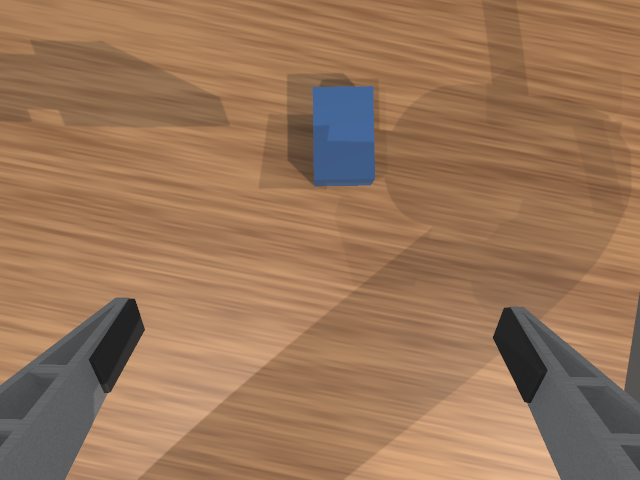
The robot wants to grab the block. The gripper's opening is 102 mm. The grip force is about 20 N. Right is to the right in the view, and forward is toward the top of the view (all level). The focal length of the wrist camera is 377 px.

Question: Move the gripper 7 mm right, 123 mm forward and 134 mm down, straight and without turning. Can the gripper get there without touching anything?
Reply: No

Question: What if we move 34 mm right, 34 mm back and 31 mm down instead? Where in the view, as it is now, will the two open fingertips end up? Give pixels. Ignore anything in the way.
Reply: [273, 393] and [553, 400]

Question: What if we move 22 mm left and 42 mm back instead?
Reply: [61, 463] and [423, 471]

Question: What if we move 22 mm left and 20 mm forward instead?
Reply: [65, 243] and [418, 251]

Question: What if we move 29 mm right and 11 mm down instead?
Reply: [249, 308] and [573, 316]
